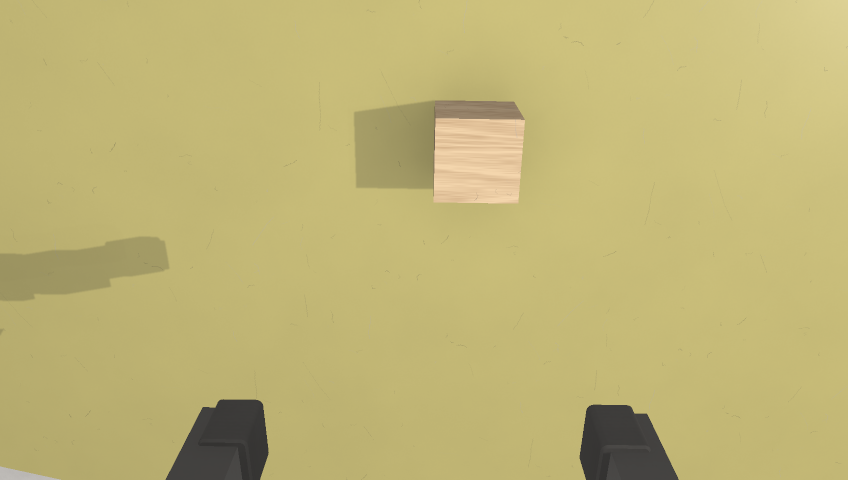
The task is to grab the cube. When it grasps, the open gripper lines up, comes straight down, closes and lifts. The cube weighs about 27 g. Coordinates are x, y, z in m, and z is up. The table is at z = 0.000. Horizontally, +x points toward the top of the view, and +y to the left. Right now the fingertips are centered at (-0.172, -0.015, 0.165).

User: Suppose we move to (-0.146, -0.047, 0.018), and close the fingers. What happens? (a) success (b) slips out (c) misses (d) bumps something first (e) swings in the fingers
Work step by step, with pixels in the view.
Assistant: Open fingertips: (414, 152) and (585, 154)
Their height above the table: 0.018 m
Way in: clear.
The fingers overlap it by 0.017 m from their tips.
Width at the pads: 0.035 m
Once gripped, the pads press on it head-on.
Weight: about 27 g
Center of mass: (475, 150), 0.001 m horizontally from the middle of where it's gripped
The pads can hold that.
Answer: a
